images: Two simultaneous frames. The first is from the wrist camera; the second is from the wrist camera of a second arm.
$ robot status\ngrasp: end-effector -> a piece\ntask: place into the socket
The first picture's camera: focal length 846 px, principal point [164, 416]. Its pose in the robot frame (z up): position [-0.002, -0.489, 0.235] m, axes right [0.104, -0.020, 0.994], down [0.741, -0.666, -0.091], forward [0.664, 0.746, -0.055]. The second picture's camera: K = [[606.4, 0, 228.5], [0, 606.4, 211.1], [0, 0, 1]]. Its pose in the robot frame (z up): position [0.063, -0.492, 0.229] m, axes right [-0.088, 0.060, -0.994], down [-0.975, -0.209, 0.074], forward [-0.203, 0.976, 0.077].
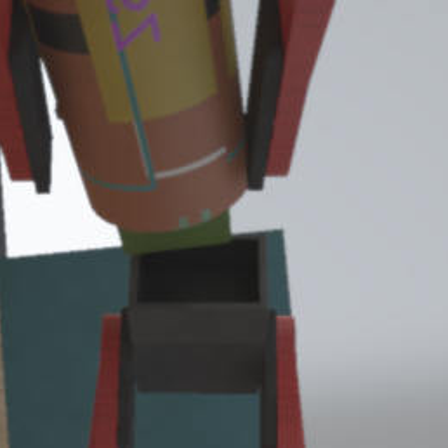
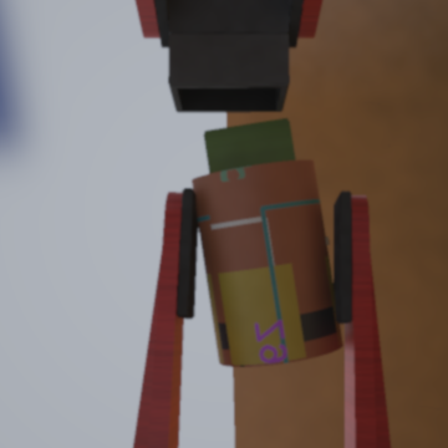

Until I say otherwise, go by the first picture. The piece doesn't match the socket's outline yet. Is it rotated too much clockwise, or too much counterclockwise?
It's rotated too much counterclockwise.
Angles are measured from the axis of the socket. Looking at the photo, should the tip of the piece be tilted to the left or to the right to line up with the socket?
To the left.
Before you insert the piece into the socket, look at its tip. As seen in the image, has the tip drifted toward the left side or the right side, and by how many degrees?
The right side, 8.4 degrees
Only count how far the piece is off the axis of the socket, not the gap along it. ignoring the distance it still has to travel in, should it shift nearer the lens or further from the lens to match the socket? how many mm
nearer the lens, 4.7 mm
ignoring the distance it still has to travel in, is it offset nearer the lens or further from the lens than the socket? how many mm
further from the lens, 4.7 mm
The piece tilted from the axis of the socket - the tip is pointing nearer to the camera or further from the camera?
Nearer
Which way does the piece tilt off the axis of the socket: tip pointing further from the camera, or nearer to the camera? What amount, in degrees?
Nearer, 7.4°
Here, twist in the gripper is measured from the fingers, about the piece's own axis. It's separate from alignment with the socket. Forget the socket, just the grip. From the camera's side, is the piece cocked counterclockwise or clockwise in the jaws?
clockwise
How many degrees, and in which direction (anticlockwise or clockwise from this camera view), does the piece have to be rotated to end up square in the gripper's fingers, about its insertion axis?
1.7°, anticlockwise
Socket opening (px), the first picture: [198, 270]
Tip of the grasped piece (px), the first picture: [178, 226]
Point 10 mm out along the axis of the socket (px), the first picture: [199, 222]
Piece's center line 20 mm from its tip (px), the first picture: [149, 100]
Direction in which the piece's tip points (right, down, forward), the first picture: [0.18, 0.55, 0.82]
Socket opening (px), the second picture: [229, 100]
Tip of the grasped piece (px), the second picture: [245, 128]
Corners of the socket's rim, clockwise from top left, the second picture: [176, 88], [281, 87], [276, 110], [182, 110]
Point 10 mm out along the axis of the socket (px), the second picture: [229, 158]
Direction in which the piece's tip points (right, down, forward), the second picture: [-0.15, -0.99, 0.04]
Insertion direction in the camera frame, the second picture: [0.00, -0.99, 0.17]
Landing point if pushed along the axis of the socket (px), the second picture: [245, 109]
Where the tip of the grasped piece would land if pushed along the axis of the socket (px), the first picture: [178, 242]
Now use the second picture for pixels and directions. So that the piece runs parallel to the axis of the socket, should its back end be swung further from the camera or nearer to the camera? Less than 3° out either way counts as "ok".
Nearer
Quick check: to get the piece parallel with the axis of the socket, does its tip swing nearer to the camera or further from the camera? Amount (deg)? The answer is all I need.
Further, 7.3°
